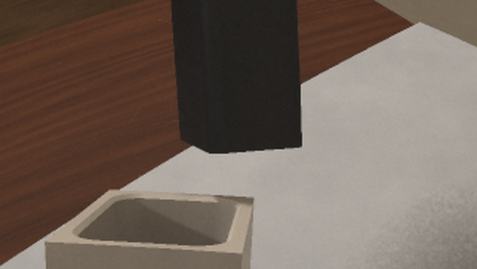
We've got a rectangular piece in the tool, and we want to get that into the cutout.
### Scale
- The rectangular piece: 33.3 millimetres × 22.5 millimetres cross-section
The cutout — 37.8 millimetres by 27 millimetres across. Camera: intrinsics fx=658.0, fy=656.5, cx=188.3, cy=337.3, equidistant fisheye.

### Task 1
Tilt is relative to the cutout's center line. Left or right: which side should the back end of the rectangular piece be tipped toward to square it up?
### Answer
Right
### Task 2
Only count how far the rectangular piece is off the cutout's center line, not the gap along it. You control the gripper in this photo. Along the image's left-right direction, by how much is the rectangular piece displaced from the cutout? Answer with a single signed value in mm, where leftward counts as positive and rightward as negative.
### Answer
-15.4 mm
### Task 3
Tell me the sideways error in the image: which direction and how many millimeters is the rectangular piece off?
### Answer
Right, 15.4 mm
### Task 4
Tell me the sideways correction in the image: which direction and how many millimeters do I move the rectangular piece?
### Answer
Left, 15.4 mm
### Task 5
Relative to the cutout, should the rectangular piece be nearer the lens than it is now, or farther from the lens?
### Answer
Nearer
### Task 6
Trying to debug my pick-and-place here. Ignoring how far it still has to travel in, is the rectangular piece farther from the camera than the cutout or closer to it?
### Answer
Farther
